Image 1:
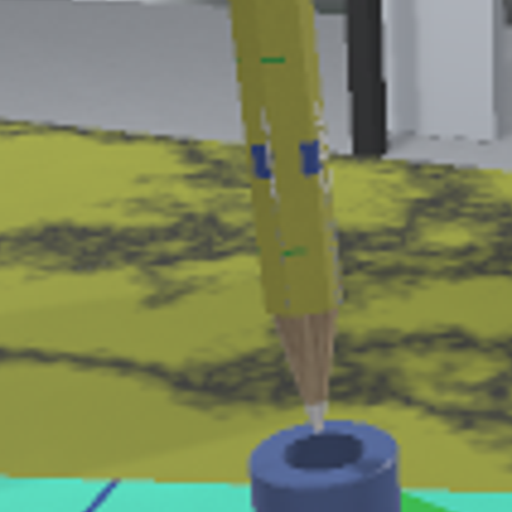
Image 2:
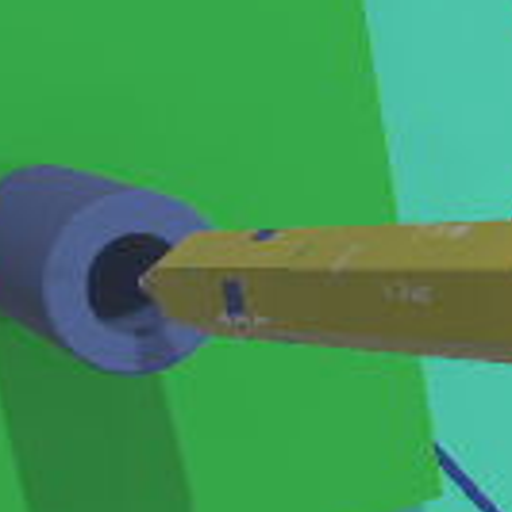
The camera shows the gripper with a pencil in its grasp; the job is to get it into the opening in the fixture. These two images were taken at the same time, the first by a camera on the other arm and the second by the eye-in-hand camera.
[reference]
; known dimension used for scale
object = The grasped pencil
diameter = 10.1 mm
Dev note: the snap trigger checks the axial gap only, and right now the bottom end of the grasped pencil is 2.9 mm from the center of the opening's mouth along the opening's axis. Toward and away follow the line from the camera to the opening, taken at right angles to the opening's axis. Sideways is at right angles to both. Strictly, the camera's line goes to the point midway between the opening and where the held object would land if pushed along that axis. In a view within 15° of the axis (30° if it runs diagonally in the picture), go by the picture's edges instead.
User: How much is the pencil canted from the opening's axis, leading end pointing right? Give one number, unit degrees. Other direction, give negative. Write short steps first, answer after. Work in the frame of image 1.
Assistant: Leading end at (318, 431)
50 mm back along its center line: (276, 54)
If it were straight, that would be at (294, 59)
The difference has a component of 17.6 px left
At about 8.42 px/mm, that's 17.6 / 8.42 = 2.1 mm
Its rear end leans asin(2.1 / 50) = 2° that way, so its leading end points right
Final answer: +2
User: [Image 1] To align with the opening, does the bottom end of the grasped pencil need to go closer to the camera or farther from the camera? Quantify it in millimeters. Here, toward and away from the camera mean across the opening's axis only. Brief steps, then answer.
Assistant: Image 1: leading end at (318, 431), opening at (324, 451)
Image 2: leading end at (142, 282), opening at (138, 284)
Let g be the gap along the axis, d the offset away from image 1's camera, and s the offset to the right in image 1
s ≈ -0.6 mm
In image 1 it looks 2.7 mm out along the axis: 0.89 g + 0.45 d = 2.7
In image 2 it looks -0.4 mm across the axis (down is positive): -1.0 d + 0.09 s = -0.4
Solving: g = 2.9 mm, d = 0.3 mm
Final answer: 0.3 mm closer
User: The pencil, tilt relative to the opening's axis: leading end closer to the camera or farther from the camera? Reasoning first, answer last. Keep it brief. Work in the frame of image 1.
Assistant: If it were straight, the pencil would be seen about 64° from end-on
It's seen about 70° from end-on
Its rear end leans 70 - 64 = 6° farther from the camera, so its leading end points closer to the camera
Final answer: Closer
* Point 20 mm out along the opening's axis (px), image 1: (315, 312)
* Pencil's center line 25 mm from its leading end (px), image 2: (229, 285)
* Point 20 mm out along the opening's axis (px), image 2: (200, 311)
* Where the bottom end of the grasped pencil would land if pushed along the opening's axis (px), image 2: (134, 279)
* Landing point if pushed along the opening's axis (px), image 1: (319, 450)
